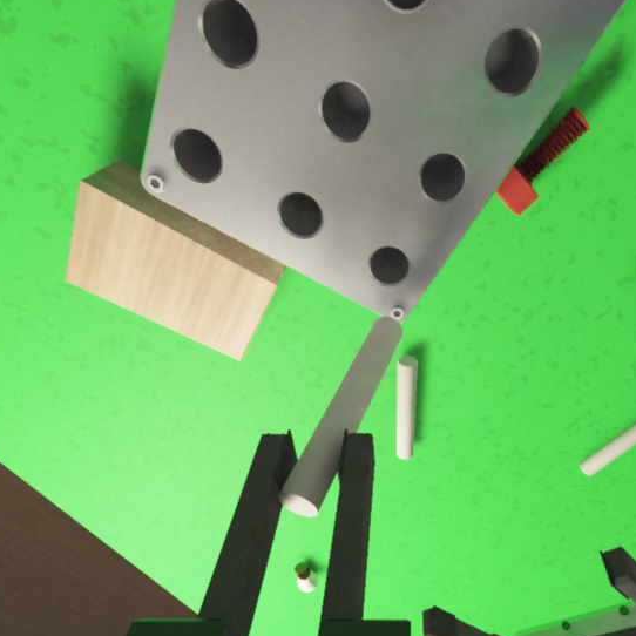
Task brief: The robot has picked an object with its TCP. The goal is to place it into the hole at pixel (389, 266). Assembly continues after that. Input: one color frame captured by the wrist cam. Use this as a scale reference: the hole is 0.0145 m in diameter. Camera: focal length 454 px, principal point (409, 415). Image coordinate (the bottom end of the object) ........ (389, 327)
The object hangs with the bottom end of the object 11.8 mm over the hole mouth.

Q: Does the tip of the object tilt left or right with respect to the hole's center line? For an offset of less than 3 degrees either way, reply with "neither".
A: right

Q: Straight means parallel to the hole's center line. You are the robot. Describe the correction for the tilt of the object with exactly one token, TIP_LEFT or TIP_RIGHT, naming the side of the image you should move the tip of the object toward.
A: TIP_LEFT

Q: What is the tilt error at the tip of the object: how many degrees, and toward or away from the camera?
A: 10° toward the camera

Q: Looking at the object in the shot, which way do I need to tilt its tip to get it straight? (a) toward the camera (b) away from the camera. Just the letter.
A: b

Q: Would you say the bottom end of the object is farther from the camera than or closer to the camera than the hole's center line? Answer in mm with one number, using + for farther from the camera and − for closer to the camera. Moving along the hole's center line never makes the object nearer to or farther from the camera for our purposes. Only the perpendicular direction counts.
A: +18.7

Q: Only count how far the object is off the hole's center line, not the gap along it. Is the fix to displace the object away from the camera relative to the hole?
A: No

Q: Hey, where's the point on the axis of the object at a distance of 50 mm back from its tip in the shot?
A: (337, 427)

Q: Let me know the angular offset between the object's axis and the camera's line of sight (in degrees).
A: 44 degrees

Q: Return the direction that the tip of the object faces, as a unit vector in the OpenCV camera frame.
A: [0.29, -0.74, 0.61]

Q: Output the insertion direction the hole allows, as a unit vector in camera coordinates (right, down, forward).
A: [0.00, -0.67, 0.74]

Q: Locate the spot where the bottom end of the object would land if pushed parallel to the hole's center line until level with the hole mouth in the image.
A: (390, 312)
